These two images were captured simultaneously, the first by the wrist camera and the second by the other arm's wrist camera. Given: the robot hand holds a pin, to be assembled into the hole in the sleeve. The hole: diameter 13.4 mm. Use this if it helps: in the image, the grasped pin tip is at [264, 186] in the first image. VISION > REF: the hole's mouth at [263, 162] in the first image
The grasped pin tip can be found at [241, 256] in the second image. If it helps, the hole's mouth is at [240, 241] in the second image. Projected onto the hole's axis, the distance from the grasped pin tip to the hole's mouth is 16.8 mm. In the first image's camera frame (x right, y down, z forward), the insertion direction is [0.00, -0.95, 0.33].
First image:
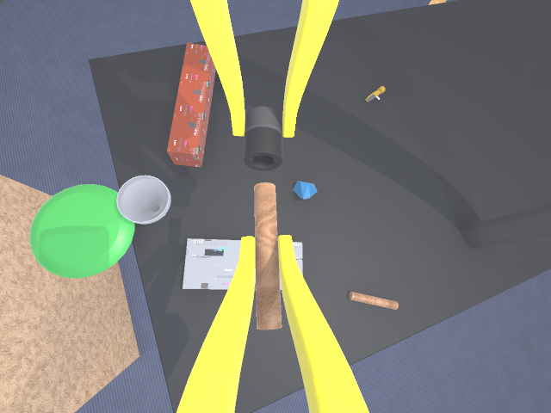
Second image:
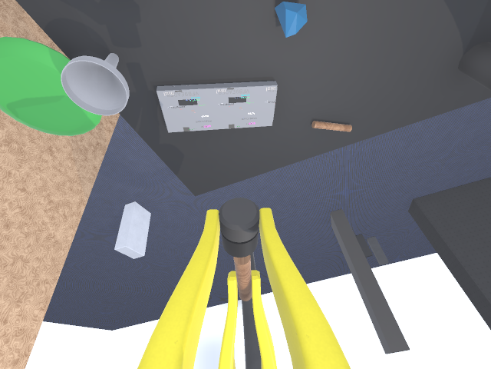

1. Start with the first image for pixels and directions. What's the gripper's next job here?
Swing the pin's back end 2° left, pivoting on its tip. Move the pin 1.1 mm left and 2.2 mm to the far side. Then guide it straight in.
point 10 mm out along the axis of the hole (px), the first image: [263, 177]
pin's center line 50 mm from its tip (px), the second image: [244, 284]
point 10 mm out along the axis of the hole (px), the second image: [240, 249]
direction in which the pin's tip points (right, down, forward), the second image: [-0.04, -0.70, -0.71]
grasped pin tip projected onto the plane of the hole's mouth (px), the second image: [241, 244]
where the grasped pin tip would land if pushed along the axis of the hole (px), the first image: [265, 160]
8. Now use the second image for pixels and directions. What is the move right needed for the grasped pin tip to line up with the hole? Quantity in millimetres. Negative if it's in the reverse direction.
-1.1
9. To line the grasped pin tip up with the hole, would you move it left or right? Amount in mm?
left, 1.1 mm
